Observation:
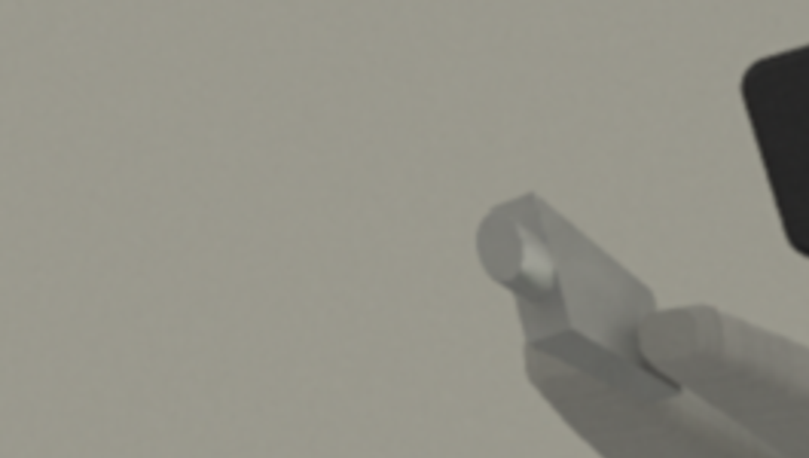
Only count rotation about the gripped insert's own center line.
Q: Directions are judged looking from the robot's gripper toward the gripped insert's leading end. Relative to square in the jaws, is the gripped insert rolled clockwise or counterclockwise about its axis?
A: Clockwise
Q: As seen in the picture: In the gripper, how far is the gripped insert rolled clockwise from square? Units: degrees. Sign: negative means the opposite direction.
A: -10
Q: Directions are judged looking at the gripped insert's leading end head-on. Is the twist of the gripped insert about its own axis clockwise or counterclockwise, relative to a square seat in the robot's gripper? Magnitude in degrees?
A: Counterclockwise, 10°
